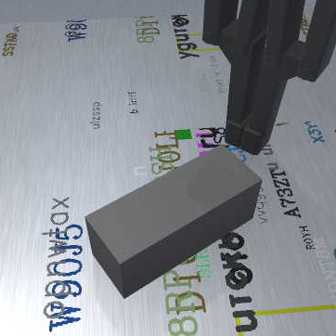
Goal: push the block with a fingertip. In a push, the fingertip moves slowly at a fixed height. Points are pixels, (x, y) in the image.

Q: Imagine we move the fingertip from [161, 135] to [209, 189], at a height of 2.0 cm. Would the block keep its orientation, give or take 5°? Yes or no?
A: No
